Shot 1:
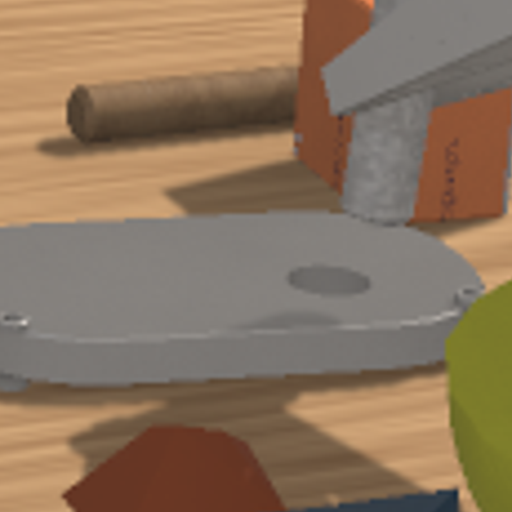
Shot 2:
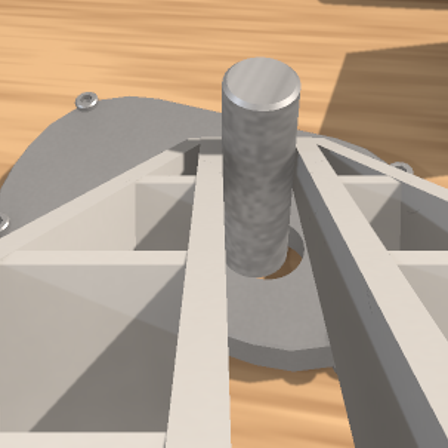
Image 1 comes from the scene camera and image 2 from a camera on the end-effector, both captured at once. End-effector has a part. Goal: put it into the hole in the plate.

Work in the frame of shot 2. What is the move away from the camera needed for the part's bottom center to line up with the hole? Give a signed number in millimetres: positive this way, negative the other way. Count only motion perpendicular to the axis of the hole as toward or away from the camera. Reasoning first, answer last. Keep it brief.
Shot 2: bottom at [254, 251], hole at [269, 249]
Shot 1: bottom at [375, 214], hole at [328, 280]
Let g be the gap along the axis, d the offset away from shot 2's camera, and s the offset to the right in shot 2
s ≈ -2.3 mm
In shot 2 it looks -0.1 mm out along the axis: 0.59 g + 0.81 d + 0.01 s = -0.1
In shot 1 it looks 8.6 mm out along the axis: 0.94 g + 0.23 d + 0.26 s = 8.6
Solving: g = 11.9 mm, d = -8.8 mm
So: 8.8

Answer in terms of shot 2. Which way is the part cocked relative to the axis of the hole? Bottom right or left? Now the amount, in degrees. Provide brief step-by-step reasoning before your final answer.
Bottom at [254, 251]
30 mm back along its center line: [261, 92]
If it were straight, that would be at [230, 95]
The difference has a component of 30.7 px right
At about 8.59 px/mm, that's 30.7 / 8.59 = 3.6 mm
Its top leans asin(3.6 / 30) = 7° that way, so its bottom points left
So: left, 7°

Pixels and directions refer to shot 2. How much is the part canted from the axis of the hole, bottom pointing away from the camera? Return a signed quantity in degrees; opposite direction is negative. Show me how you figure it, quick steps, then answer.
If it were straight, the part would be seen about 36° from end-on
It's seen about 37° from end-on
Its top leans 37 - 36 = 1° farther from the camera, so its bottom points closer to the camera
So: -1

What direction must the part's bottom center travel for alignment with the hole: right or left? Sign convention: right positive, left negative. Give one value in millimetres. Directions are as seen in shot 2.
2.3
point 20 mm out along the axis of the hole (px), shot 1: [341, 129]
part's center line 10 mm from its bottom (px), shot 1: [389, 135]
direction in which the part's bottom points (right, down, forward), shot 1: [-0.15, 0.91, 0.38]
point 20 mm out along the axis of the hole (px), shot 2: [258, 162]
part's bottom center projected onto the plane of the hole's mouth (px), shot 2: [261, 300]
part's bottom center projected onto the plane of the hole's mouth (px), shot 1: [367, 305]
